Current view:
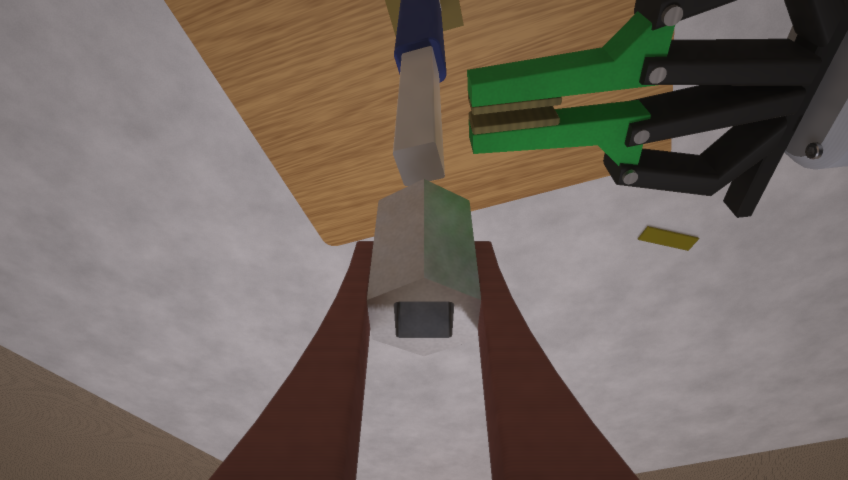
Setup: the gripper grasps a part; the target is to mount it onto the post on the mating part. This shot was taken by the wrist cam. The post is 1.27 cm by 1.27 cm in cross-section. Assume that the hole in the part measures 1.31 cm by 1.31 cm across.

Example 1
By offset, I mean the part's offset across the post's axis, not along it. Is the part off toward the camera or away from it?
away
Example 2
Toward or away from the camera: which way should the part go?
Toward the camera
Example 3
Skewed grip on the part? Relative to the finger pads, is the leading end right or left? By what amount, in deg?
0°
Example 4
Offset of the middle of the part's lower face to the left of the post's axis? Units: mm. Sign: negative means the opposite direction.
-1
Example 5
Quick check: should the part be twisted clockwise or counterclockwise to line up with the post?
counterclockwise
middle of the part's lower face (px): (423, 219)
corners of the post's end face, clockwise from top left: (391, 151), (435, 141), (445, 177), (404, 186)
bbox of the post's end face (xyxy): [391, 141, 445, 186]
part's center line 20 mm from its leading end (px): (423, 271)
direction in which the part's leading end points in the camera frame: [0.00, -0.68, 0.74]
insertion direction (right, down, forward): [0.00, -0.68, 0.74]
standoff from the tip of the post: 15 mm
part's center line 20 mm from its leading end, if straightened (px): (423, 271)
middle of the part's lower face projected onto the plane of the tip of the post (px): (423, 188)
